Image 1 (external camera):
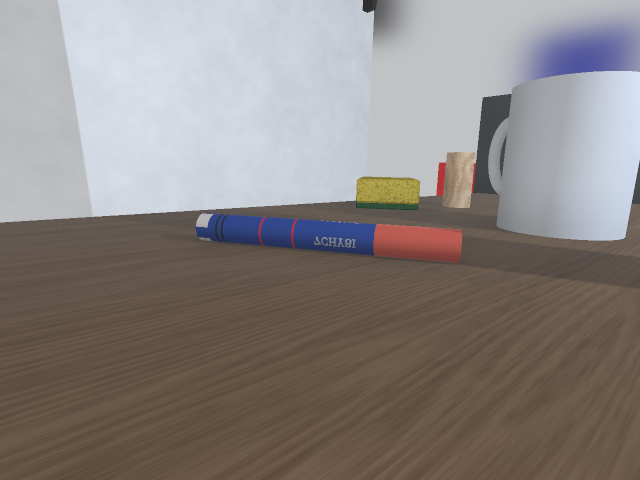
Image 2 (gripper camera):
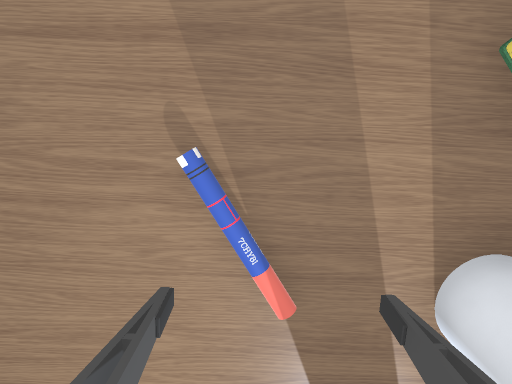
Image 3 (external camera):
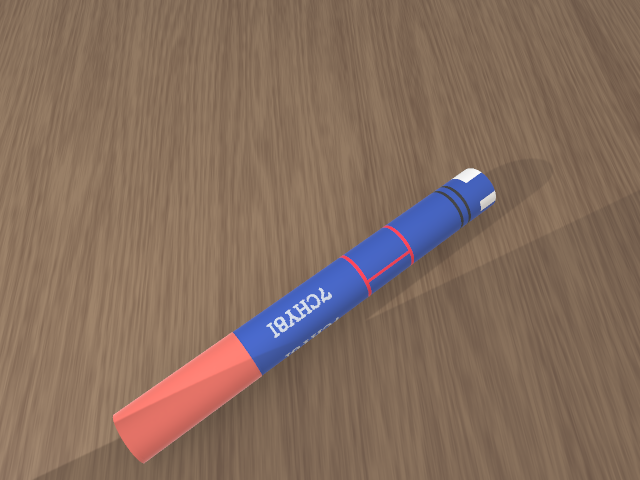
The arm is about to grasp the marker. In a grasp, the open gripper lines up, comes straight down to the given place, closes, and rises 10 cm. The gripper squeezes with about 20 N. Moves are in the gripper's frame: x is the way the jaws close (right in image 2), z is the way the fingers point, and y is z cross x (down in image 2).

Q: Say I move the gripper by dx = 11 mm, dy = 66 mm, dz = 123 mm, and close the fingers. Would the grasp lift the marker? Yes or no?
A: No

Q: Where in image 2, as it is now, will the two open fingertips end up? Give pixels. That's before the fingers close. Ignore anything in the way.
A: (229, 295) and (326, 298)
